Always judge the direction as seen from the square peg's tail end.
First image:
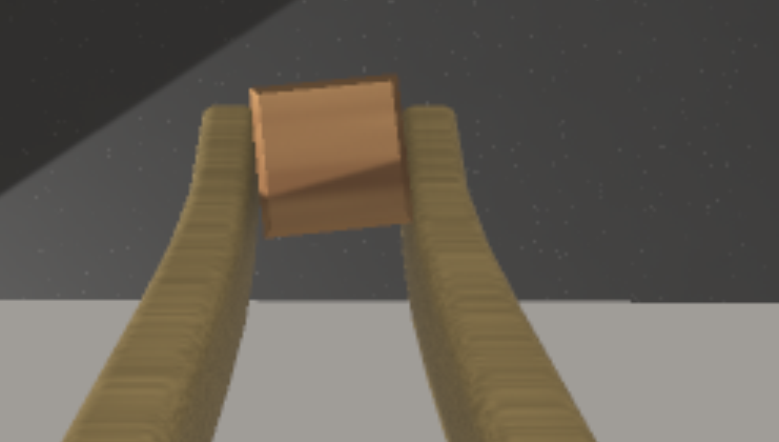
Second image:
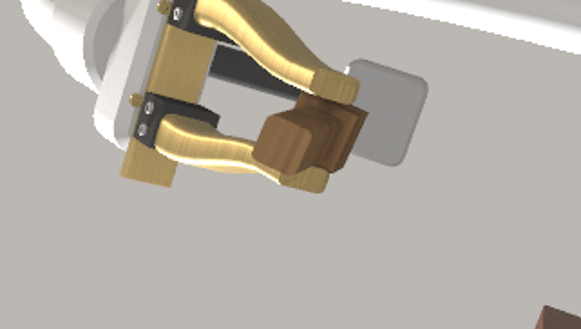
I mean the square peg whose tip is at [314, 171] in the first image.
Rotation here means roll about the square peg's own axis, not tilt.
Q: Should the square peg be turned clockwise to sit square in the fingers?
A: Yes

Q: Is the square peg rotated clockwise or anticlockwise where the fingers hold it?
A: Anticlockwise
